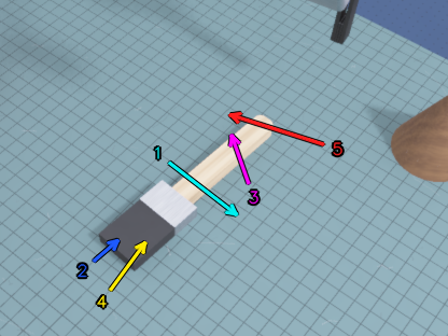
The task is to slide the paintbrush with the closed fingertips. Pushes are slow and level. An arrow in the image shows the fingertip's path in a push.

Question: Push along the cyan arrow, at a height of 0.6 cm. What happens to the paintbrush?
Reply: It slides, and turns clockwise by about 40° (seen from above).
